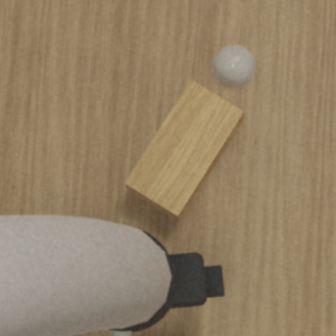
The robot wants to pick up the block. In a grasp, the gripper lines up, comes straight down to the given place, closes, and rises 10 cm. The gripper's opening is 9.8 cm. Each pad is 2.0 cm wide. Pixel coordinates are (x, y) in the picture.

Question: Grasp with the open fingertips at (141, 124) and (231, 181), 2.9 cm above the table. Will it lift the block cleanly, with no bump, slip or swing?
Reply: Yes.
